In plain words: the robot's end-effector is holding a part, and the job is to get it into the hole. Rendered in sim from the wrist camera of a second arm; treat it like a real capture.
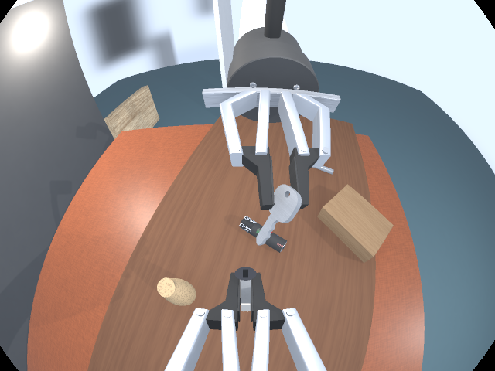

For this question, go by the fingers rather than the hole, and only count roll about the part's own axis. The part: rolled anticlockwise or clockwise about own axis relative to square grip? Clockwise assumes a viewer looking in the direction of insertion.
anticlockwise
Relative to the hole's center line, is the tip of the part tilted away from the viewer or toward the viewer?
away
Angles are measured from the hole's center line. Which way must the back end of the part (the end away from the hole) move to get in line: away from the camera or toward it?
Away from the camera
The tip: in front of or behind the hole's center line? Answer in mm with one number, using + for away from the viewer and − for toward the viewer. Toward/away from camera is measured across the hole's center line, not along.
+11.8
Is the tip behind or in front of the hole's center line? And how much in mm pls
11.8 mm behind
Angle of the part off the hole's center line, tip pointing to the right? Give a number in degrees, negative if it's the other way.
-27
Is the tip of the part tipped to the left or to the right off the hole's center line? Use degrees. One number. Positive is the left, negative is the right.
+27
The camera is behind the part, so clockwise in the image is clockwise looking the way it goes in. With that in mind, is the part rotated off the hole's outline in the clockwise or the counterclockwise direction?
It's rotated off in the counterclockwise direction.
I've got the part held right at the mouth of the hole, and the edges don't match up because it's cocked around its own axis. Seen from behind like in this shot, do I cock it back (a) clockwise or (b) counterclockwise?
a
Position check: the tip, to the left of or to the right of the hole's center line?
right
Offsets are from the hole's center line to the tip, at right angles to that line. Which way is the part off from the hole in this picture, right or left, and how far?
Right, 8.0 mm
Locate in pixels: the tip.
(258, 244)
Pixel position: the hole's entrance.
(245, 273)
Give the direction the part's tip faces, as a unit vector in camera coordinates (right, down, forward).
[-0.44, 0.86, 0.27]
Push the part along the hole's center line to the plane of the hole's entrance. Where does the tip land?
(257, 262)
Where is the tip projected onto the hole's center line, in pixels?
(245, 253)
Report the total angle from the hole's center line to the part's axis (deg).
27
